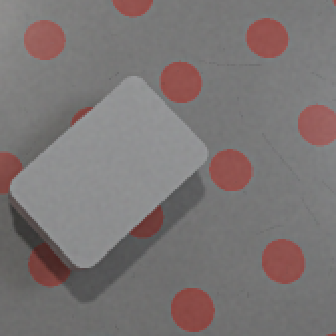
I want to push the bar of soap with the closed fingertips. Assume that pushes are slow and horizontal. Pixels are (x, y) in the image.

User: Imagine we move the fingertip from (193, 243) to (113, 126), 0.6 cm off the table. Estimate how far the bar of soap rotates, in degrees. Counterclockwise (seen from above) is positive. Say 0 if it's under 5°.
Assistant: 42
